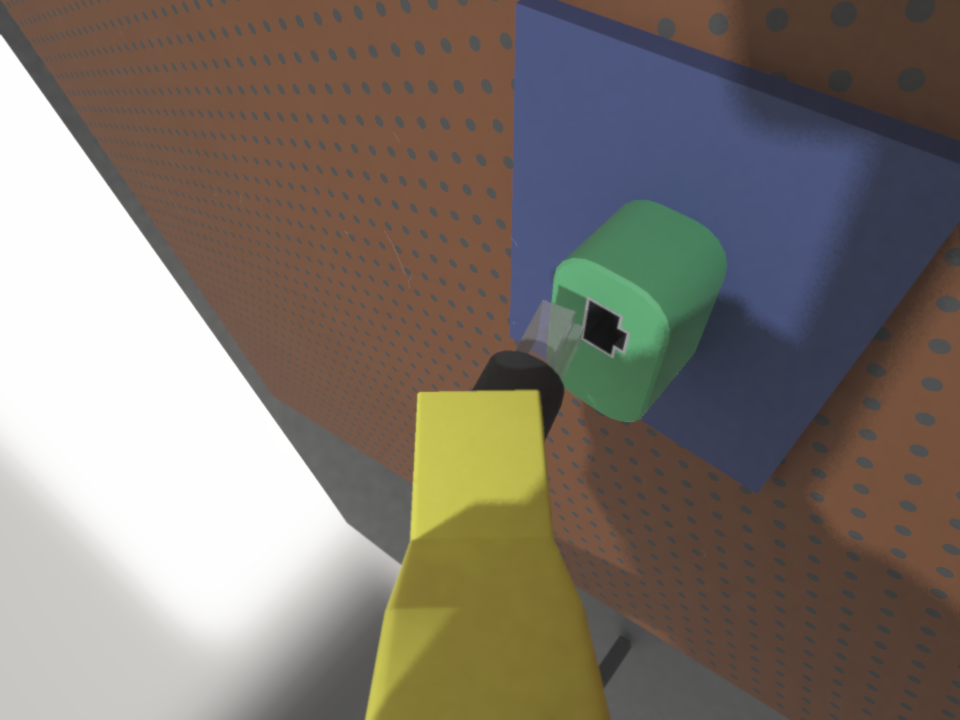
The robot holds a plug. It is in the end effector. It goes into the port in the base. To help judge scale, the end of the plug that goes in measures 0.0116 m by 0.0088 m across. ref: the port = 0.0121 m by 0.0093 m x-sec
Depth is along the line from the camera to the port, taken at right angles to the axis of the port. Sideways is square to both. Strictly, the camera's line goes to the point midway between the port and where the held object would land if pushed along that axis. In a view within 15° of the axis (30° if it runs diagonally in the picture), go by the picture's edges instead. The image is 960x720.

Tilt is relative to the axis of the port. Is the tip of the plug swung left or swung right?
It's swung left.
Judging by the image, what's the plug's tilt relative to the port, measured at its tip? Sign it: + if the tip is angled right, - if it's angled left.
-14°
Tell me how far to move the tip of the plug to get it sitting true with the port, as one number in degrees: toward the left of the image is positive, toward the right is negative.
-14°
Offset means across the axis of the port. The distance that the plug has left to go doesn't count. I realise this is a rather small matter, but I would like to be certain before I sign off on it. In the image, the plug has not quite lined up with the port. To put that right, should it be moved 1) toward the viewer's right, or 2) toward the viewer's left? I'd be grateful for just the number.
1
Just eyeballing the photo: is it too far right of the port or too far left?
It's too far left.
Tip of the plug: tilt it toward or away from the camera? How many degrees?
Toward, 6°
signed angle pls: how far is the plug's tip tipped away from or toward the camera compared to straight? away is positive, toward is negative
+6°
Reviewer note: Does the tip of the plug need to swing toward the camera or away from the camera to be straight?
The tip needs to swing 6° toward the camera.
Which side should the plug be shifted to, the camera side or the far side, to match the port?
The far side, 1.7 mm.
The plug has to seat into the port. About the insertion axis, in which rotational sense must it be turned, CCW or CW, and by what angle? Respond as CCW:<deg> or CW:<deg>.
CCW:3
